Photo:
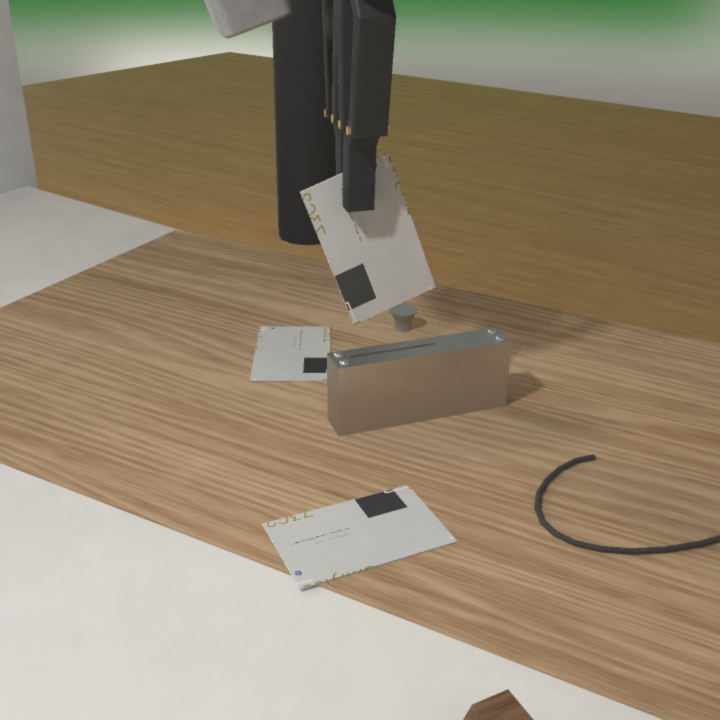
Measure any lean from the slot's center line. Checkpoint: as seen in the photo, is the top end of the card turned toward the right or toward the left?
left
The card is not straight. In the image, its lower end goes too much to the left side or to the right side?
right
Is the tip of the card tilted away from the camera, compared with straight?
Yes
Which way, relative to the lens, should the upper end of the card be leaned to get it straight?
Away from the lens
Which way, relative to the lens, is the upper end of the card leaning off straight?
Toward the lens
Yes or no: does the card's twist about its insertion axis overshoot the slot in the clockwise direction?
Yes
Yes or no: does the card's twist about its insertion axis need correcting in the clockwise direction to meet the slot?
No
